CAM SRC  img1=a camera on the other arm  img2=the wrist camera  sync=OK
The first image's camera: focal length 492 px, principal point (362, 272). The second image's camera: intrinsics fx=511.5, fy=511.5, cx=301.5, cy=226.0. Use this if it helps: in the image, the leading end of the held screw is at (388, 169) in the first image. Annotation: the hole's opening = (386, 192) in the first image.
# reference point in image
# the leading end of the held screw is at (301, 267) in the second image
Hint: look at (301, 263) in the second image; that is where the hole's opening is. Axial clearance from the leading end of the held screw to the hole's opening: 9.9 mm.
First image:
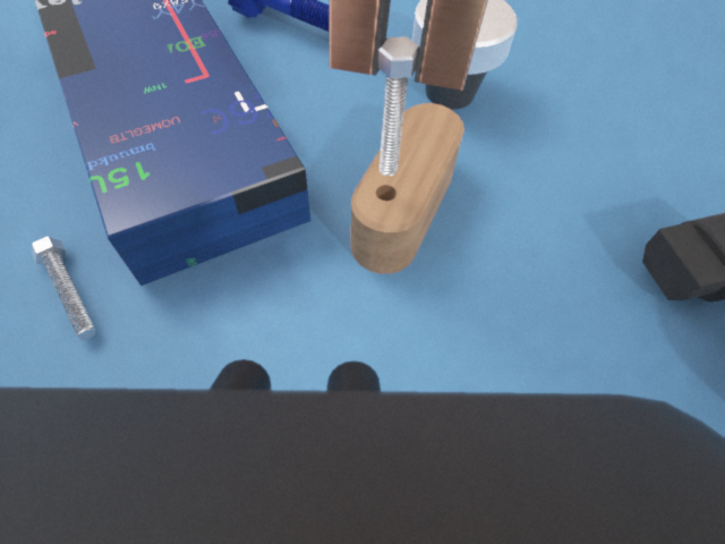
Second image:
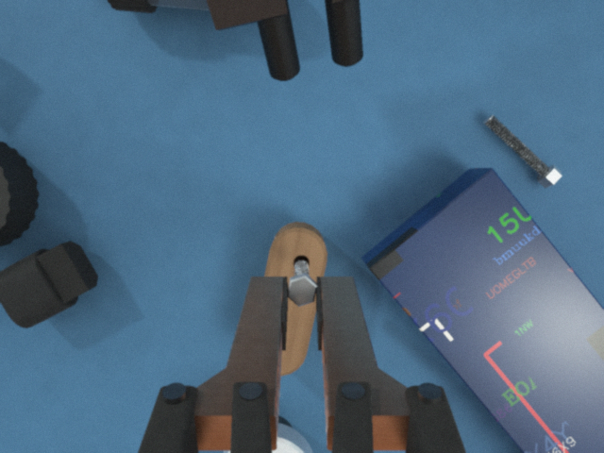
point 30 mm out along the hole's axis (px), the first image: (394, 108)
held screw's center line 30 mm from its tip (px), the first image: (397, 73)
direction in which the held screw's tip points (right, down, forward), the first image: [-0.02, 0.53, 0.85]
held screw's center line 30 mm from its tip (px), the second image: (301, 286)
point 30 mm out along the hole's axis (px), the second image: (301, 280)
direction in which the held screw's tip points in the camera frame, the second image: [-0.01, -0.11, 0.99]
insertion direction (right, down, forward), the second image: [0.00, -0.11, 0.99]
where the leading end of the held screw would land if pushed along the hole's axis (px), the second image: (301, 262)
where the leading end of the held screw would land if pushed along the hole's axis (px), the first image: (385, 193)

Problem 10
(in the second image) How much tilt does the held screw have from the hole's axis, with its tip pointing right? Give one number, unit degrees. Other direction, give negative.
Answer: 0

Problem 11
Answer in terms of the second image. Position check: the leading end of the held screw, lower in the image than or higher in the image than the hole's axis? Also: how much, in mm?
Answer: 0 mm

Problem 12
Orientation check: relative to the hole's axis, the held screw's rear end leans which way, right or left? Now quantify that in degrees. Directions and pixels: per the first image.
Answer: 0°
